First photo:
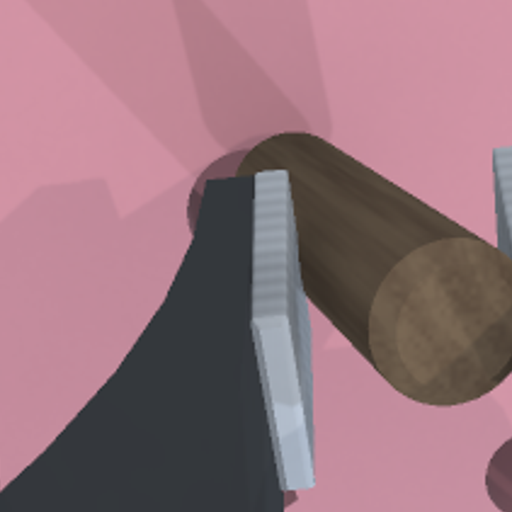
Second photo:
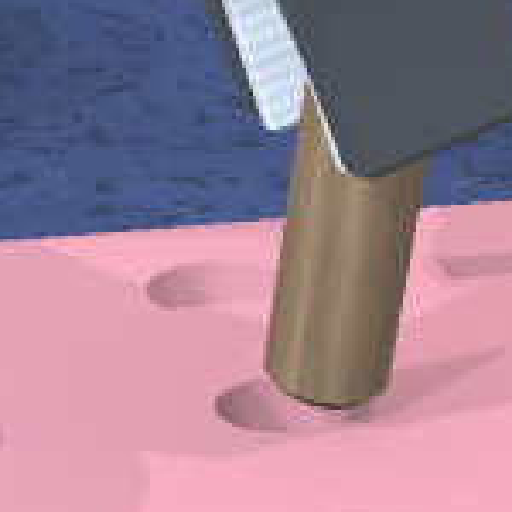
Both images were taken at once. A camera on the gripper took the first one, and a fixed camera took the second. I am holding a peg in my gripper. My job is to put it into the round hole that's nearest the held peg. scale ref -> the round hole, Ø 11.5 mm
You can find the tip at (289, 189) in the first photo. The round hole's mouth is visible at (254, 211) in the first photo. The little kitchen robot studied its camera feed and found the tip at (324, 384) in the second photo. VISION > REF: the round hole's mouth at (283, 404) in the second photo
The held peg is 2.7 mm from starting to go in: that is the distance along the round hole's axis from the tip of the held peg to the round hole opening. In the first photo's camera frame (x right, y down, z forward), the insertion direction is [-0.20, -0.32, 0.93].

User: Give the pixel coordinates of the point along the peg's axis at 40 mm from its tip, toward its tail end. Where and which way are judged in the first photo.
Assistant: (437, 310)
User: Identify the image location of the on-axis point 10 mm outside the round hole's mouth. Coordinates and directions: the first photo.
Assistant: (261, 252)
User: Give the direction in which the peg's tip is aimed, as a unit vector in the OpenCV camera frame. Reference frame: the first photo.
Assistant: [-0.35, -0.18, 0.92]
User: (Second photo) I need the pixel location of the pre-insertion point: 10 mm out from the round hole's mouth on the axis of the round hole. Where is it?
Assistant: (280, 291)
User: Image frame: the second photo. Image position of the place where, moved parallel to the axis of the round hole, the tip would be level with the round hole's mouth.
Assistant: (324, 414)
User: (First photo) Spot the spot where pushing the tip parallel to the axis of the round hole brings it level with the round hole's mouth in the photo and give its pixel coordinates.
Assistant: (287, 179)
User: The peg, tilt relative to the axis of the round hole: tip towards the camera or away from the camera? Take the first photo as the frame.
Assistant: away
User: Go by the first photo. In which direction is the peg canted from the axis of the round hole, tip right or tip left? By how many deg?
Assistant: left, 10°
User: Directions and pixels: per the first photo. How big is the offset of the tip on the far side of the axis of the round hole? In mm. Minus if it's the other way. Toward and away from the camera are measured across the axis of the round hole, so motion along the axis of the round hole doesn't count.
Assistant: -2
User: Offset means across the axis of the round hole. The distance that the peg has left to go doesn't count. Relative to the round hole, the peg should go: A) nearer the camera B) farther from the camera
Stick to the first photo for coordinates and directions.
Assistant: B
